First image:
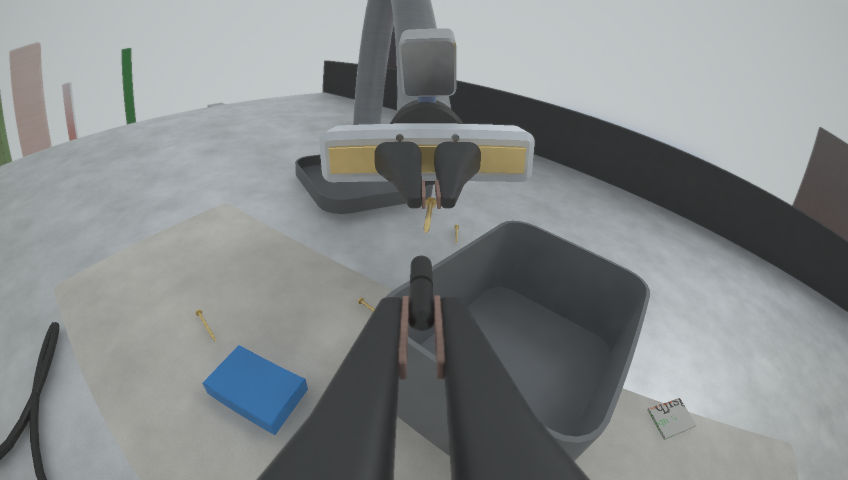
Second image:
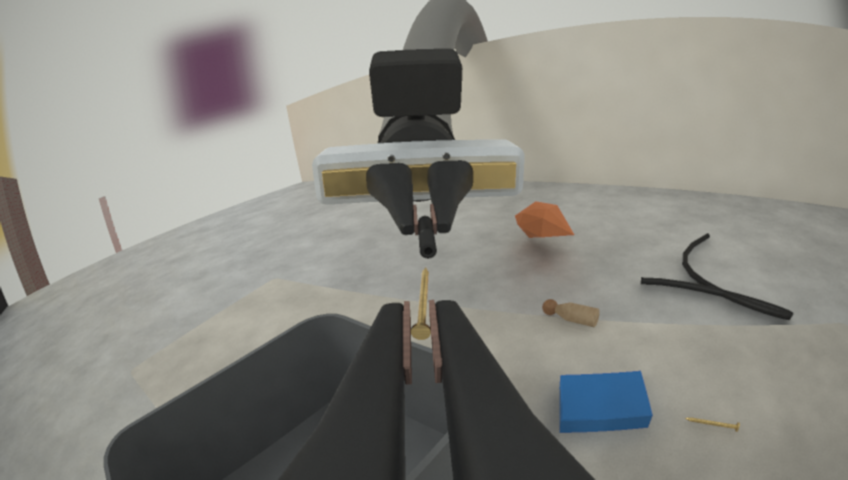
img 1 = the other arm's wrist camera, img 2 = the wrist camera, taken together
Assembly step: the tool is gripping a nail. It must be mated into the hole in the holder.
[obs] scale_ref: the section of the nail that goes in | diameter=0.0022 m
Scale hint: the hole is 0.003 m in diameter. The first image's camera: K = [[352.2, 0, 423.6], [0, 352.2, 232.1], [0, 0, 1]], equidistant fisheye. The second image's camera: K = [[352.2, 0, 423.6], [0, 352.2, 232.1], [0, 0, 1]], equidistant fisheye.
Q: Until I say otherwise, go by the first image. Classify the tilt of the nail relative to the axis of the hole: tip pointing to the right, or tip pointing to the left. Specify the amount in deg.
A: 5° left
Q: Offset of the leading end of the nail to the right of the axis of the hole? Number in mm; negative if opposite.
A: +1.6
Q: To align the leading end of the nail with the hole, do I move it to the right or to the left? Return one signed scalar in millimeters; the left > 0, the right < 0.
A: +1.6
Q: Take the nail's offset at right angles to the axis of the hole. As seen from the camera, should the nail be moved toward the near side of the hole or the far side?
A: far
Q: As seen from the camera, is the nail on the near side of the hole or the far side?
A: near
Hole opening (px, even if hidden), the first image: (421, 264)
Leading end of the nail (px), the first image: (425, 233)
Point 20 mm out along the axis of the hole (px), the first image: (421, 235)
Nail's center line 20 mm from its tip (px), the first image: (429, 211)
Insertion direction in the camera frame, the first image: [0.01, 0.42, -0.91]
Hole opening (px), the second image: (428, 251)
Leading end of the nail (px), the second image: (425, 267)
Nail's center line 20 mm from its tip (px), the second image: (422, 305)
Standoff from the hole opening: 16.2 mm
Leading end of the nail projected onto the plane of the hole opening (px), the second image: (423, 244)
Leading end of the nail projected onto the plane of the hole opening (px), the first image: (426, 255)
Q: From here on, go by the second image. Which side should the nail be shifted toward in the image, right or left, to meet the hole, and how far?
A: Right, 1.4 mm
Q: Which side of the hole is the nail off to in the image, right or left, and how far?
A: Left, 1.4 mm
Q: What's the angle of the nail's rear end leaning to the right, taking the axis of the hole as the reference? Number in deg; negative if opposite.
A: -5
